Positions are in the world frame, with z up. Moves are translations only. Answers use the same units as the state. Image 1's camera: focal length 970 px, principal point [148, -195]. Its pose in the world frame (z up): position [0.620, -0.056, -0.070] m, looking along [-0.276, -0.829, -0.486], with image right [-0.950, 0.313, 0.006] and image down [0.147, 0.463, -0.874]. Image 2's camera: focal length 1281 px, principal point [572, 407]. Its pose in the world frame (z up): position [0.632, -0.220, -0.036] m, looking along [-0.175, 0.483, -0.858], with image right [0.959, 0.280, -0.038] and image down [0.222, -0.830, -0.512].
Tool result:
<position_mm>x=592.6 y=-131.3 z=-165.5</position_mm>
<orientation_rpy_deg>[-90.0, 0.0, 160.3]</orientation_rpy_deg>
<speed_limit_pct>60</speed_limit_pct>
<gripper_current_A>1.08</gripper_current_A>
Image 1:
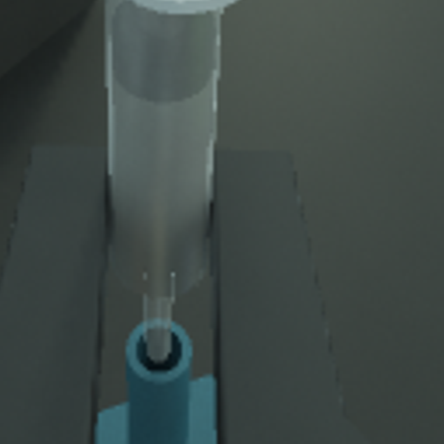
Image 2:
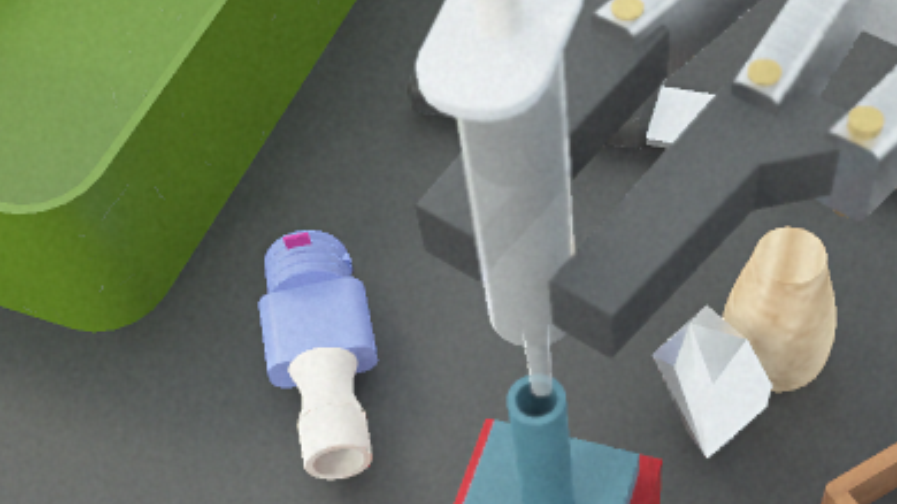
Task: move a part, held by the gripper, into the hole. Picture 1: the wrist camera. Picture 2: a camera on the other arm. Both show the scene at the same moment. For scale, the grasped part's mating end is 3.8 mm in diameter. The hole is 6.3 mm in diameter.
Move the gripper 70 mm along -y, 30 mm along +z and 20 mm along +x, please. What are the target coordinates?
x=612.6 y=-201.3 z=-135.5
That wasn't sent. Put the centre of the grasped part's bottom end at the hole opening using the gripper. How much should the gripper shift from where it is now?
x=-0.6 y=-1.1 z=-1.8
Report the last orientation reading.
[-90.0, 0.0, 160.3]
